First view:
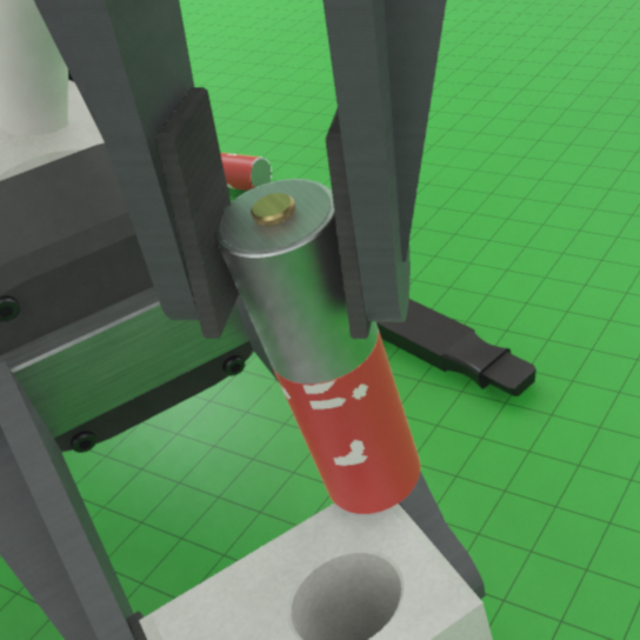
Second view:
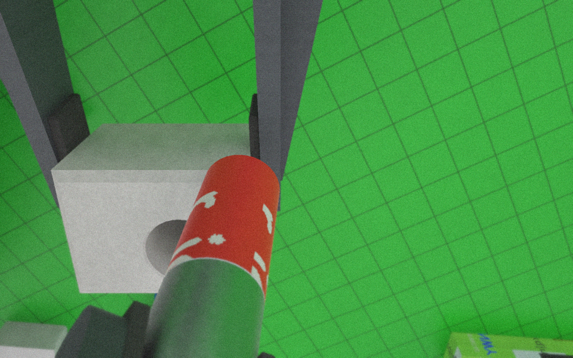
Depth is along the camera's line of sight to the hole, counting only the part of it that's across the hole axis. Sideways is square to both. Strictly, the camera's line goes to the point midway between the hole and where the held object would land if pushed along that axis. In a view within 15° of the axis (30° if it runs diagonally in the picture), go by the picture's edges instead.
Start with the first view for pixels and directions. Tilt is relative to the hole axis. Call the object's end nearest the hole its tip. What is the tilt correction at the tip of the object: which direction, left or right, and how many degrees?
Left, 1.8°
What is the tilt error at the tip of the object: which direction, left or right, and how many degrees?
Right, 1.8°
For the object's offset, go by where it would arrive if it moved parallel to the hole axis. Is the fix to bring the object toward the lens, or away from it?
Toward the lens, 18.1 mm.
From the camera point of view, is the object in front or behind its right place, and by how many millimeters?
Behind, 18.1 mm
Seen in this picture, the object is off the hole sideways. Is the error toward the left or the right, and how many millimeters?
Toward the right, 9.4 mm
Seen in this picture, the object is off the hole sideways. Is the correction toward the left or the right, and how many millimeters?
Toward the left, 9.4 mm
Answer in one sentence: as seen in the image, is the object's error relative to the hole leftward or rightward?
Its error is rightward.
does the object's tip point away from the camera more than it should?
yes
